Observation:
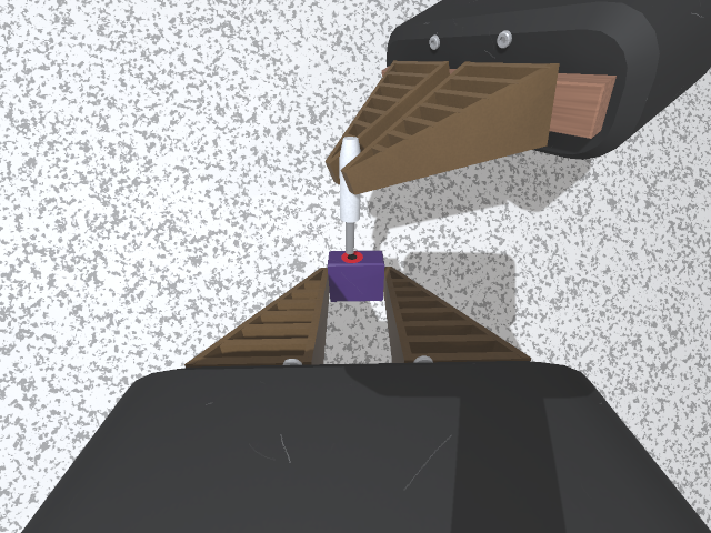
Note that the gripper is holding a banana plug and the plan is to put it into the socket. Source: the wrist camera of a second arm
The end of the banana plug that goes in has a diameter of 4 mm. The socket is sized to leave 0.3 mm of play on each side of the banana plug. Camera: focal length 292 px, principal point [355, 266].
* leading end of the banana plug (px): [349, 253]
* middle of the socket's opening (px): [352, 257]
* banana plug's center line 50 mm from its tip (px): [350, 139]
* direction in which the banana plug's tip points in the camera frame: [-0.02, 0.82, 0.58]
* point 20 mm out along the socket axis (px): [351, 218]
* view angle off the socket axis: 56°
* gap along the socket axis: 0.20 cm
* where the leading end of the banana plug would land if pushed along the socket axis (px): [349, 256]
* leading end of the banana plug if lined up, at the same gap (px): [352, 253]

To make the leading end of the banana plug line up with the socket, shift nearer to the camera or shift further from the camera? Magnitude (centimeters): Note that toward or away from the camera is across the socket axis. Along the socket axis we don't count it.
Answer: nearer, 0.03 cm

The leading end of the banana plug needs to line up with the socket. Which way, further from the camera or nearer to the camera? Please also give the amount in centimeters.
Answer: nearer, 0.03 cm

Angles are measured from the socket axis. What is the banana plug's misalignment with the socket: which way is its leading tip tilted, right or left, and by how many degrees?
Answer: Left, 2 degrees

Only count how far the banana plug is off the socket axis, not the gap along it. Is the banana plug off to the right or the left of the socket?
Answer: It's off to the left.

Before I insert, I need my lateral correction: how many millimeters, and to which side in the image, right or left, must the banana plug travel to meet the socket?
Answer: 1.1 mm, right
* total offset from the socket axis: 0.12 cm
